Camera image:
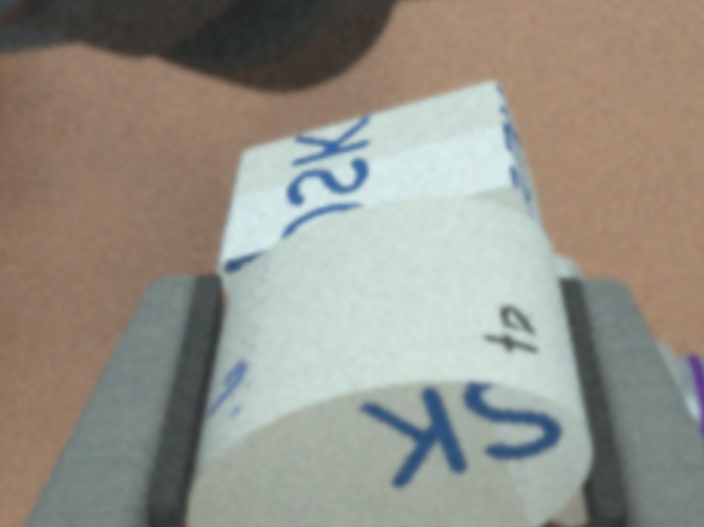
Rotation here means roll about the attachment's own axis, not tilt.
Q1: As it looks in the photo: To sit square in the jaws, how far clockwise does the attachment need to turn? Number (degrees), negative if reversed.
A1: +18.2
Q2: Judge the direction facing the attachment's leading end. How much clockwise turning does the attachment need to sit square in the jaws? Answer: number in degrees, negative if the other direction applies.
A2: -18.2
